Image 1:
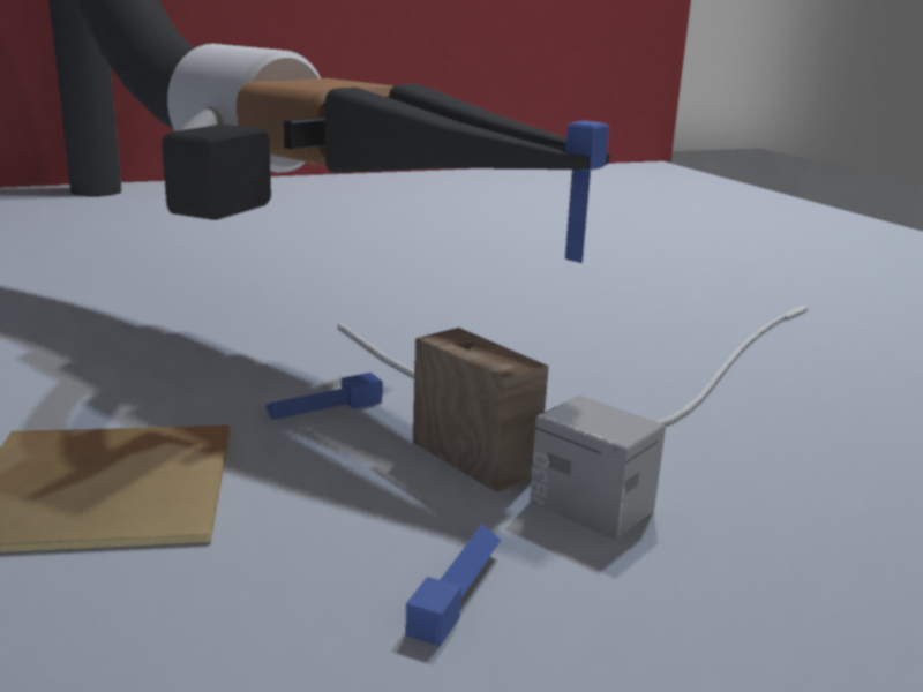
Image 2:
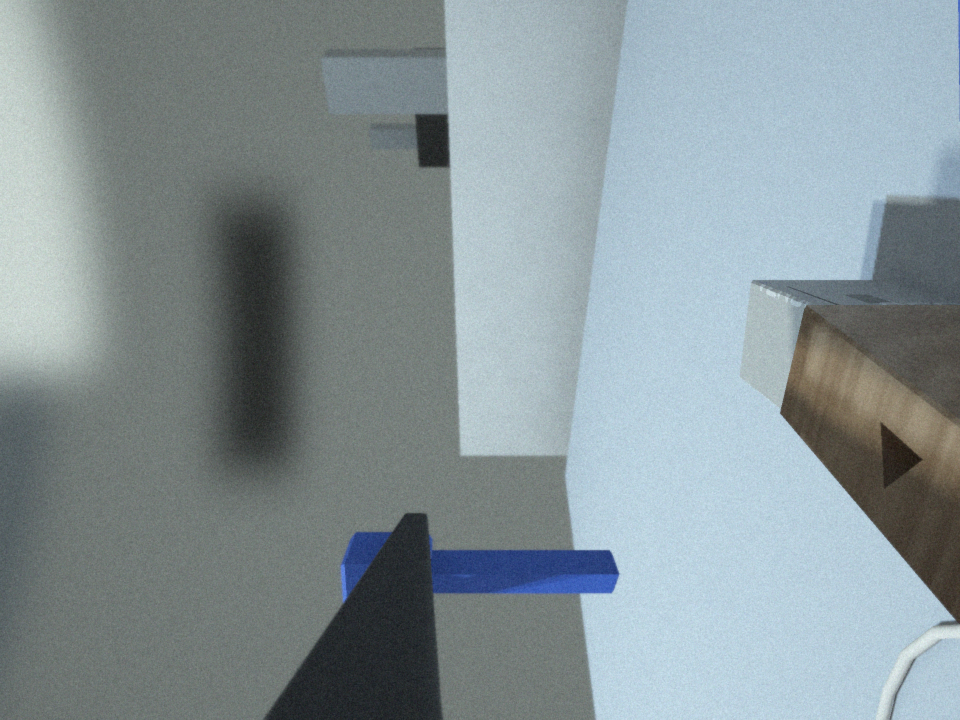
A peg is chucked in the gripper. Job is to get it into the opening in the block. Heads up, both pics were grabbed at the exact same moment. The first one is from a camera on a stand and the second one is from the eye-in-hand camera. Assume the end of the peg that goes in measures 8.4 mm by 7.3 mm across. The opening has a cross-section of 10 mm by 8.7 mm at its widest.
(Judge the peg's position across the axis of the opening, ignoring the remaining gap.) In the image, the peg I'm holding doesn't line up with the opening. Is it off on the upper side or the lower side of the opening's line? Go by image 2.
lower
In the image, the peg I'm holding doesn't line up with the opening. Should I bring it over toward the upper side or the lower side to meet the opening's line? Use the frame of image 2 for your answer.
upper
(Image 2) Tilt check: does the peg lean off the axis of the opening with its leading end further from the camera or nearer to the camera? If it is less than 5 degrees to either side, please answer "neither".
neither
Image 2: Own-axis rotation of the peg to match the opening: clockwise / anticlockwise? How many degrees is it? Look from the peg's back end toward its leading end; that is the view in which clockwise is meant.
9.9 degrees clockwise
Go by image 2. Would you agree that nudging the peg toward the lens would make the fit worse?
No
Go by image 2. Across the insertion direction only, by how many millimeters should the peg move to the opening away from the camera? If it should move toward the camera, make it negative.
-40.2 mm
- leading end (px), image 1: (576, 260)
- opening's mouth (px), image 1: (465, 345)
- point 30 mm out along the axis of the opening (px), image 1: (469, 272)
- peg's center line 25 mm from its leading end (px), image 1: (582, 198)
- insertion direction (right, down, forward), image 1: [-0.04, 0.93, 0.35]
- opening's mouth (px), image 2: (894, 456)
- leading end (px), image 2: (615, 572)
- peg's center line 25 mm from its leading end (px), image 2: (490, 572)
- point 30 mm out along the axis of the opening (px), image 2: (687, 456)
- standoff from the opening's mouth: 33.2 mm
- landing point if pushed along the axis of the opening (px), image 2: (782, 572)
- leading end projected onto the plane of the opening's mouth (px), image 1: (569, 339)
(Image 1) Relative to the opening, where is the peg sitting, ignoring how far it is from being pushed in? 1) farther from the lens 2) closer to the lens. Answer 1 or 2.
1
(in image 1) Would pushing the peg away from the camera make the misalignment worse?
Yes
